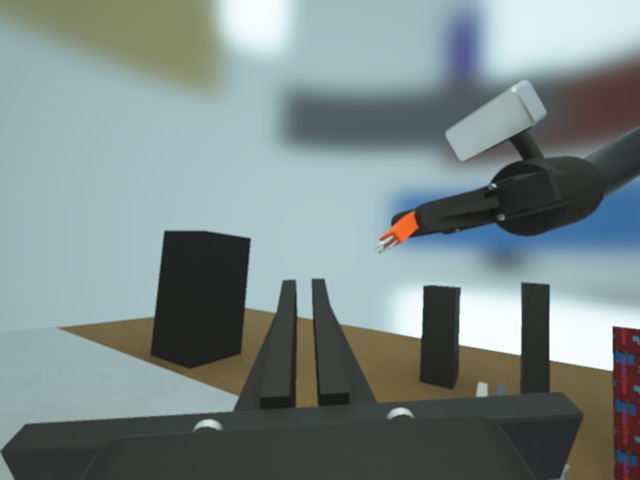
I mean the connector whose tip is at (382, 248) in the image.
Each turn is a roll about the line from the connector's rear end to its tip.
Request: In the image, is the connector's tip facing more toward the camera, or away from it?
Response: Toward
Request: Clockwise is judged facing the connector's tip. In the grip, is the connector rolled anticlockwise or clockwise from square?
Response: Anticlockwise
